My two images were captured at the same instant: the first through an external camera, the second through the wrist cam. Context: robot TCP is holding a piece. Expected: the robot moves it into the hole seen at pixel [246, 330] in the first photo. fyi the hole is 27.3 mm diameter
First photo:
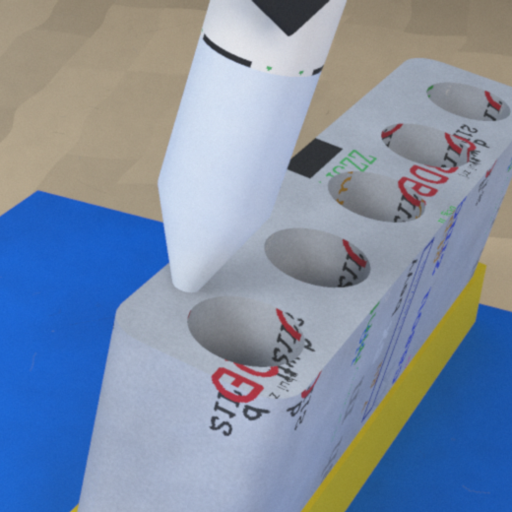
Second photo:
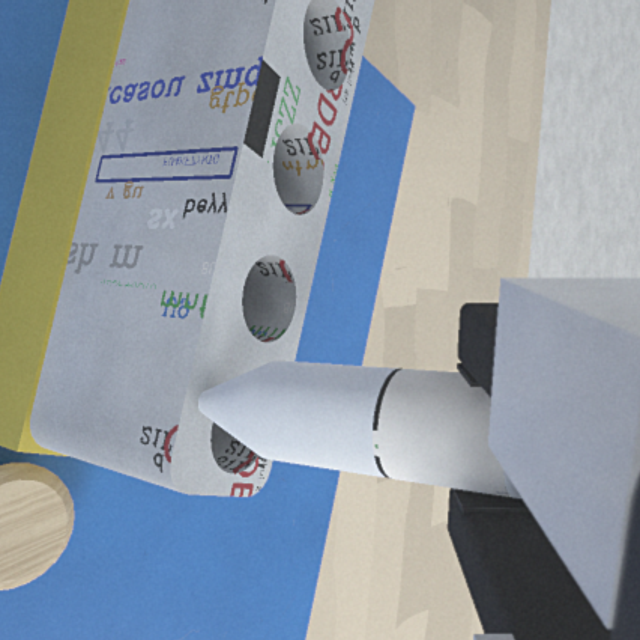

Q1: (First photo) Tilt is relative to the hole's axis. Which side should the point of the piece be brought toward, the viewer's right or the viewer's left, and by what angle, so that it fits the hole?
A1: The viewer's right, 4°
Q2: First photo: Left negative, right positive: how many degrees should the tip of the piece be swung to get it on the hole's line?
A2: 4°
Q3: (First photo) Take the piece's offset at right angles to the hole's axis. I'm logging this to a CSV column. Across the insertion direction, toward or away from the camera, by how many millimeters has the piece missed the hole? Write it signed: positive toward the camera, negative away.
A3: -12
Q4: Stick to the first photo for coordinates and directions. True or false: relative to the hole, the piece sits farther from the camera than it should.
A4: True
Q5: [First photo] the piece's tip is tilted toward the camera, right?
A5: yes
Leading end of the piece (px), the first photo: (186, 284)
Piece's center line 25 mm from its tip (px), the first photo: (216, 192)
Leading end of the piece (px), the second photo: (205, 402)
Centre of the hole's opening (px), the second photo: (241, 430)
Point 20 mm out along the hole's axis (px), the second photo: (292, 442)
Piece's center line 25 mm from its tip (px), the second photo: (278, 410)
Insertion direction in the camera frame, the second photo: [-0.84, -0.16, 0.52]
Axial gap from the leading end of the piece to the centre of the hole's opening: 0 mm
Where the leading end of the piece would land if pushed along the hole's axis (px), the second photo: (204, 402)
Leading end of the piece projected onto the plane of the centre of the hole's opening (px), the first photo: (185, 286)
